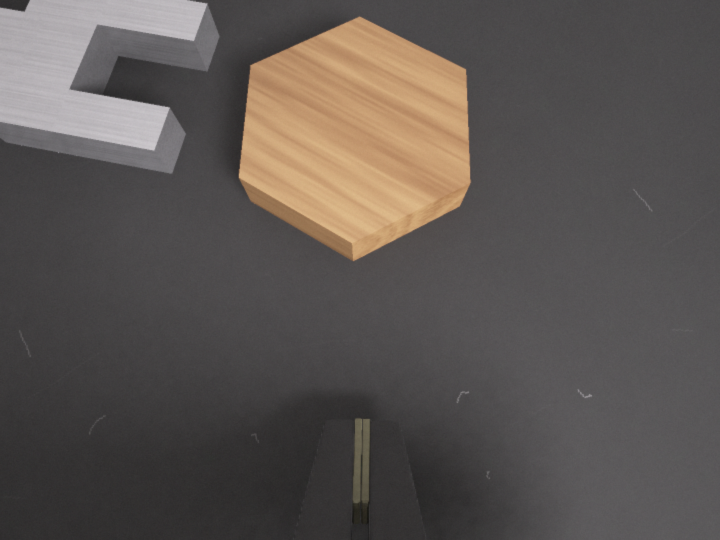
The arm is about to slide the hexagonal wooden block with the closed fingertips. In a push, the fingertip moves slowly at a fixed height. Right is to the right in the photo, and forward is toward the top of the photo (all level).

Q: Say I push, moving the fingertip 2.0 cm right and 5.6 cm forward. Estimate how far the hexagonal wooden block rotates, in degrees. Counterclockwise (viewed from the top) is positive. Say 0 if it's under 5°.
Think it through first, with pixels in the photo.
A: The push goes from [362, 429] to [446, 178].
In the photo, it goes mostly up.
The center of mass is at [356, 136].
The push's line passes right of the center of mass.
Pushing up, right of the center of mass, turns it counterclockwise.
Answer: 19
